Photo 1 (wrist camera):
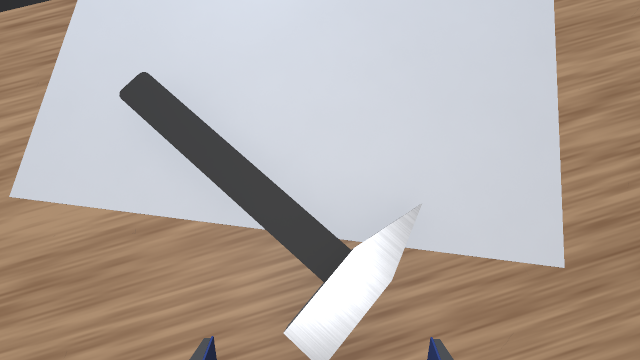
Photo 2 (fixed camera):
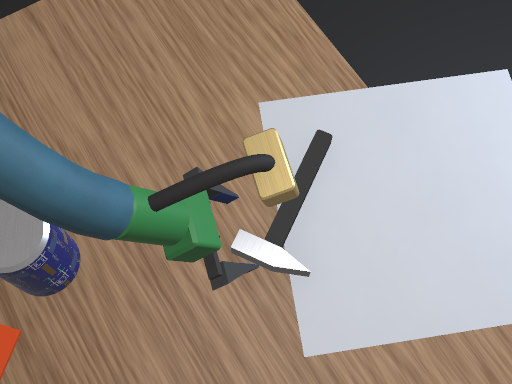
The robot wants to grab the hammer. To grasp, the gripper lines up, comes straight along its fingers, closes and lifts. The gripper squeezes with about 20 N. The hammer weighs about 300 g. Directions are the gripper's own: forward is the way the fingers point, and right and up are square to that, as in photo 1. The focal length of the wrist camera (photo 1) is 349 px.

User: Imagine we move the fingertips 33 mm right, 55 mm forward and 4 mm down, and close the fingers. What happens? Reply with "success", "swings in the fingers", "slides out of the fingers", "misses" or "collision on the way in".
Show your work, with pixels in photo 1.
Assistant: Open fingertips: (314, 268) and (462, 269)
Their height above the table: 11 mm
Way in: a finger hits the hammer at (312, 308).
Answer: collision on the way in

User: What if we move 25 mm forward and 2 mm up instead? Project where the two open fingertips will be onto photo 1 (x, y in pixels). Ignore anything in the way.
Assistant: (233, 300) and (410, 300)

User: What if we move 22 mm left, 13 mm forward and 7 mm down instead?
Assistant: (170, 339) and (358, 340)
